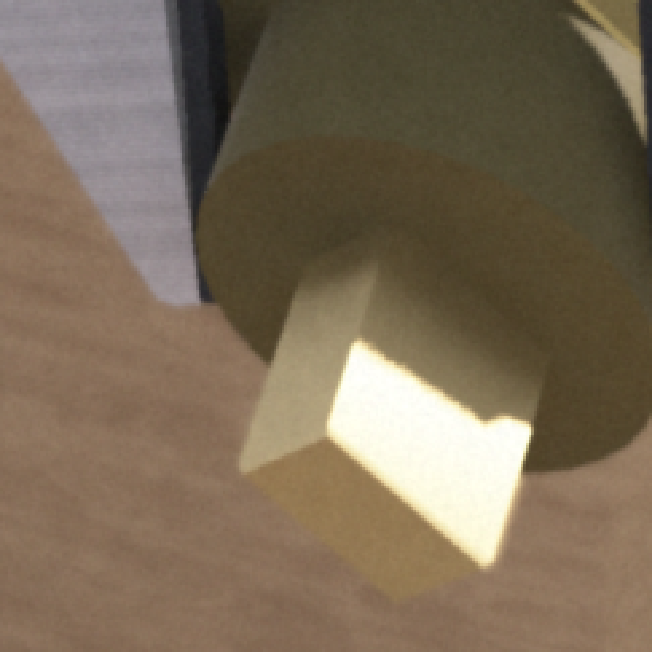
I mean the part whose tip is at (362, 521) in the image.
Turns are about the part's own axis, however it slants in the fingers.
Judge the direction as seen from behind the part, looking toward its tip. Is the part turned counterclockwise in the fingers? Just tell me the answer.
no
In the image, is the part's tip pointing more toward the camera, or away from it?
toward
